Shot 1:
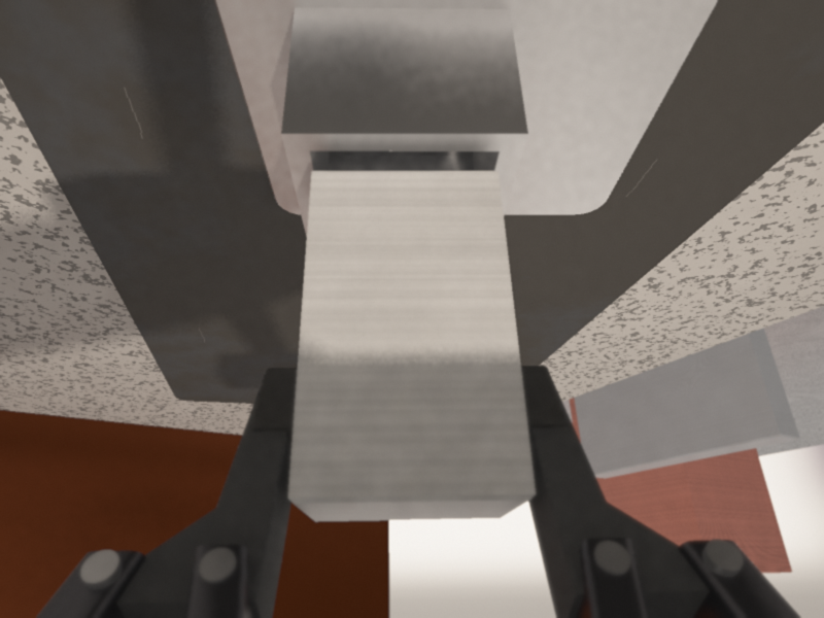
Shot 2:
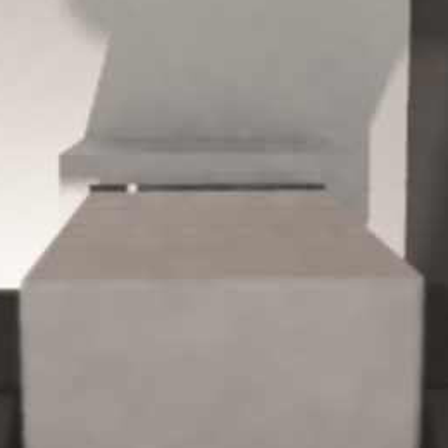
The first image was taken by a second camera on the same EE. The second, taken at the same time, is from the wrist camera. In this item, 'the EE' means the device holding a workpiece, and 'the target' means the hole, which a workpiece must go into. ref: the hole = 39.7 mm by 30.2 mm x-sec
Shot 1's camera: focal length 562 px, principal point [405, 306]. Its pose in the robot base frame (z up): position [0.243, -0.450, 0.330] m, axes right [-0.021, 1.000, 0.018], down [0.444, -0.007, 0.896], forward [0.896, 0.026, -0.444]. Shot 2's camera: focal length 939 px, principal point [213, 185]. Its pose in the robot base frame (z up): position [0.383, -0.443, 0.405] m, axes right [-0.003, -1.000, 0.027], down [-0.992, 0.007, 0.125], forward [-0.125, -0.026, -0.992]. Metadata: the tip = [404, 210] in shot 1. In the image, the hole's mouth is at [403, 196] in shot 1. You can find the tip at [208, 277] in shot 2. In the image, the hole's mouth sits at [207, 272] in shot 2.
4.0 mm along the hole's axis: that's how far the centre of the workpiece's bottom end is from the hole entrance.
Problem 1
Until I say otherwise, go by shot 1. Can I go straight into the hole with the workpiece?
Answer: Yes. It's lined up and straight, so guide it straight in.

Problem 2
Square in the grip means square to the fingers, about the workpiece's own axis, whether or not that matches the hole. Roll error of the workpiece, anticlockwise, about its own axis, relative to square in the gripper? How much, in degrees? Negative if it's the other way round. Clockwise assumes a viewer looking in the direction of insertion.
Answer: 0.0
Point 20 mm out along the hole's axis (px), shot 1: [405, 270]
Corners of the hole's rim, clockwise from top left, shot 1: [309, 151], [499, 151], [479, 232], [325, 232]
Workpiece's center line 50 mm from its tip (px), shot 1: [408, 426]
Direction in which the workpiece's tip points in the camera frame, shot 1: [-0.02, -0.90, 0.44]
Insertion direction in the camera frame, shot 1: [-0.02, -0.90, 0.44]
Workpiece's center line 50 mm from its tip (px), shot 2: [218, 375]
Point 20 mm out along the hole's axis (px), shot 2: [210, 301]
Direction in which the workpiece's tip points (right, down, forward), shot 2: [-0.03, -0.12, 0.99]
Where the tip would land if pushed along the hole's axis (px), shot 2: [207, 272]
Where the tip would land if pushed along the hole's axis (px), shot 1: [403, 196]
